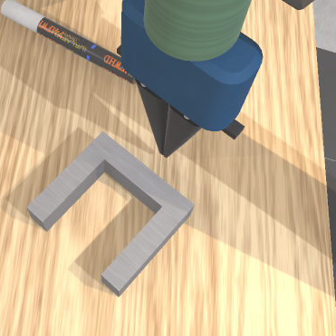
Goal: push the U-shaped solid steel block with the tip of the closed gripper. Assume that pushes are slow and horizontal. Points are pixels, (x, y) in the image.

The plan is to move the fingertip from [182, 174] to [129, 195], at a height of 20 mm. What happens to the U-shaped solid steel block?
It slides along with almost no turn.
